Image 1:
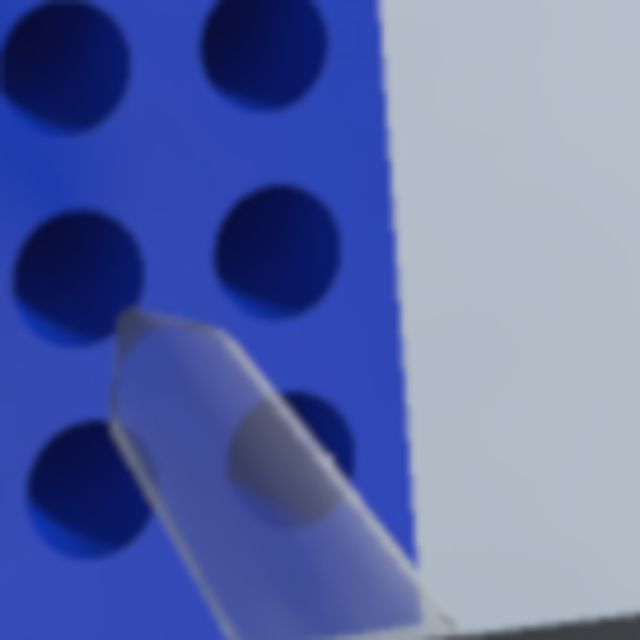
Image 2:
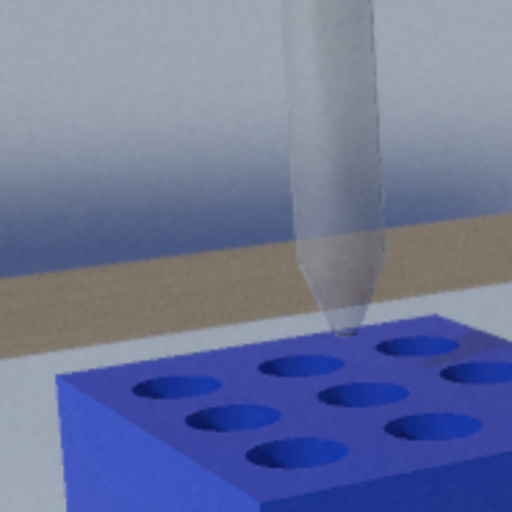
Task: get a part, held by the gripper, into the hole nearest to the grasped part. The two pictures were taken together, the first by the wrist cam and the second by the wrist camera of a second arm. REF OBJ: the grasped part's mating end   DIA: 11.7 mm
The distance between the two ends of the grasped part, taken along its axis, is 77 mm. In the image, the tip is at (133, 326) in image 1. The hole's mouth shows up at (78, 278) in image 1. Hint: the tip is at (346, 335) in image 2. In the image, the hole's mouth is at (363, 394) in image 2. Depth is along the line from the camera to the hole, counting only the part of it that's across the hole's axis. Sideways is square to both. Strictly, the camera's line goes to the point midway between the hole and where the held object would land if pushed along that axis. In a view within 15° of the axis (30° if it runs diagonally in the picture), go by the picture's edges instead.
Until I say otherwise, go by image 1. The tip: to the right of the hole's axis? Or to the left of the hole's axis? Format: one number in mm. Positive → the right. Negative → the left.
2

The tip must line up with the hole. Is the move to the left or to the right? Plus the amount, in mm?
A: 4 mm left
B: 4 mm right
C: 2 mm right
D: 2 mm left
D

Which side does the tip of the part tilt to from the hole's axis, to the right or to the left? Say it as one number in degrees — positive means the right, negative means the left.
-1

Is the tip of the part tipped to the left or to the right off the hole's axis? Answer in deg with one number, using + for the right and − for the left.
-1
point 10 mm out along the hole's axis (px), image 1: (114, 339)
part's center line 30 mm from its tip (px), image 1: (306, 585)
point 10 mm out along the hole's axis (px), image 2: (360, 322)
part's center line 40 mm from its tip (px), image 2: (327, 31)
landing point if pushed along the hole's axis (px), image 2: (349, 397)
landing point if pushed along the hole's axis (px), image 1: (101, 274)

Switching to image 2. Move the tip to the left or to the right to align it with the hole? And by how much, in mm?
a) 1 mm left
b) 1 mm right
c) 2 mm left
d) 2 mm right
d

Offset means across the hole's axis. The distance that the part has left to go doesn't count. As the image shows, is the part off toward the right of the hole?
No
